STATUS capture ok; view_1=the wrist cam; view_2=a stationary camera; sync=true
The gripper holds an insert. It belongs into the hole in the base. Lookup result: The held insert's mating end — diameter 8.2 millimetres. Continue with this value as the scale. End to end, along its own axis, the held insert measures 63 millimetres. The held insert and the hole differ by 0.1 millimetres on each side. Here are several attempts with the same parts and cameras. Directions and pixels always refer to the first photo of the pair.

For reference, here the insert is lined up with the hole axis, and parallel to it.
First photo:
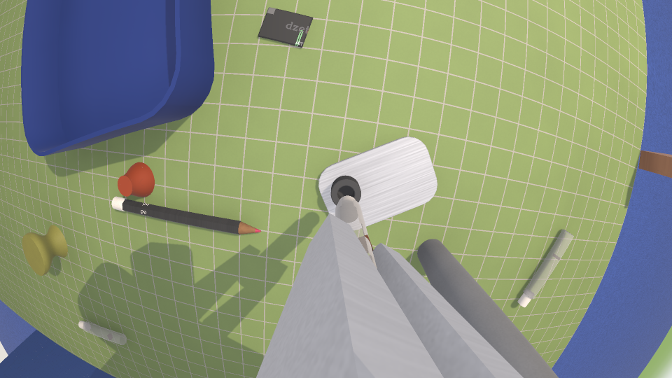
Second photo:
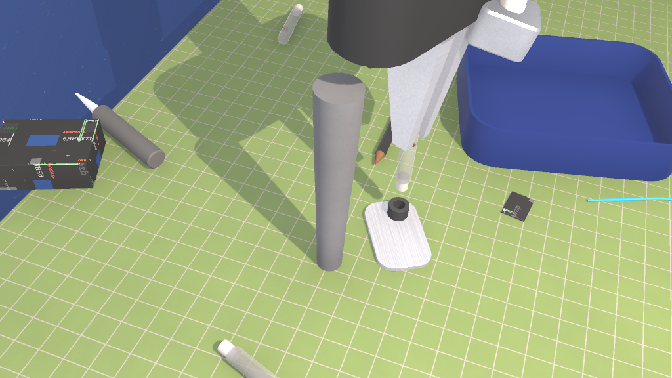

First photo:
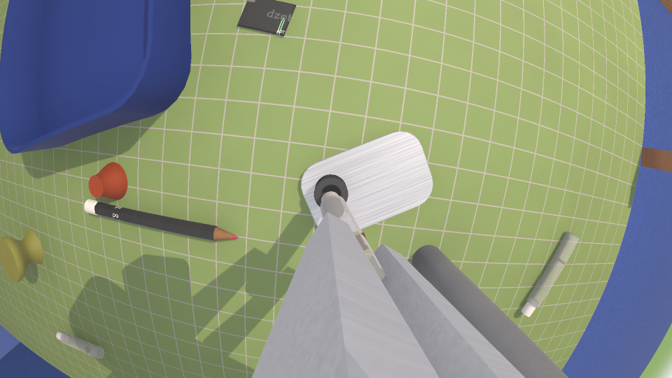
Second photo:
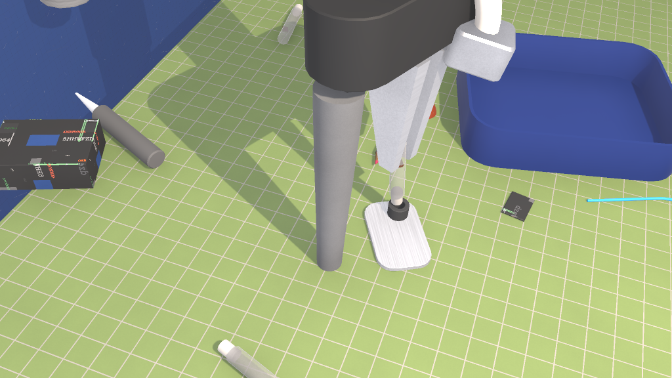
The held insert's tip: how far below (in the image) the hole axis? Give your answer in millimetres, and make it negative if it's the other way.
1.9
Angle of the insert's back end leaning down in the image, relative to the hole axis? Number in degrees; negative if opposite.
4.5
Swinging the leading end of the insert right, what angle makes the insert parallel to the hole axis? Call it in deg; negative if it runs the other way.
6.6
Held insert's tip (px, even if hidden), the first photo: (330, 200)

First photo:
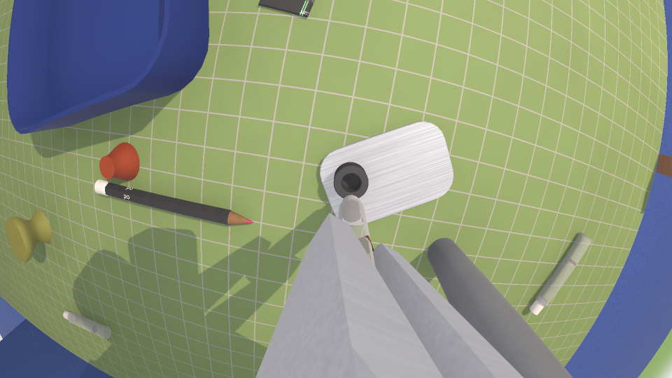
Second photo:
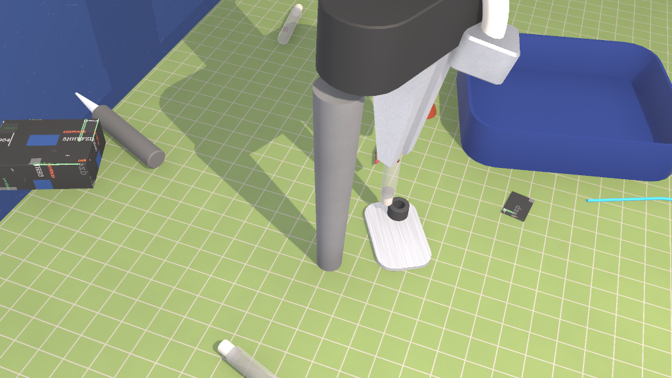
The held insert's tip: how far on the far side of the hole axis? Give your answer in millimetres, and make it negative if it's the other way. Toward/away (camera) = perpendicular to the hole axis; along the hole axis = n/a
9.0
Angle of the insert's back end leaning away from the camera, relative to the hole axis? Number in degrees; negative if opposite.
-0.7
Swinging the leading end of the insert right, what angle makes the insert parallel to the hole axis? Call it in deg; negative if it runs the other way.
-1.1
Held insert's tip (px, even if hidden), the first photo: (351, 203)

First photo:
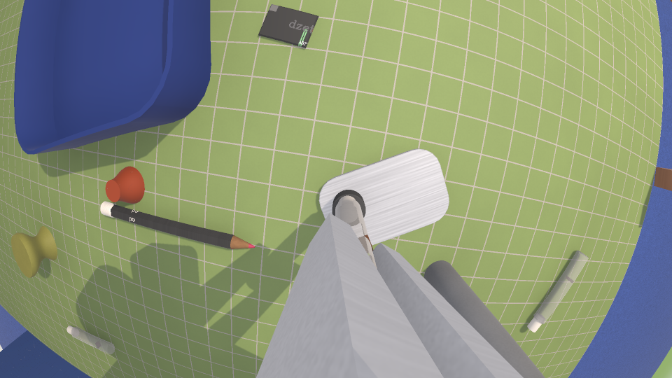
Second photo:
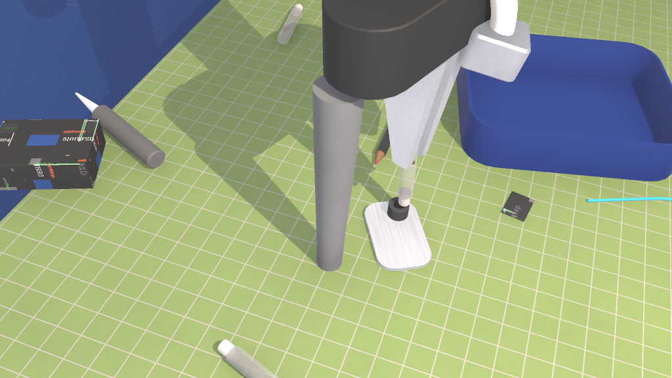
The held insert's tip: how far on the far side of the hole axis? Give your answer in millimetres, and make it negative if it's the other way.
-3.4
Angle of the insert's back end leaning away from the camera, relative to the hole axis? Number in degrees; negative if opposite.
2.4
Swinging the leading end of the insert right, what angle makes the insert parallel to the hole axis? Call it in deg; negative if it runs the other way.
0.9
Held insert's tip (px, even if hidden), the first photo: (347, 204)
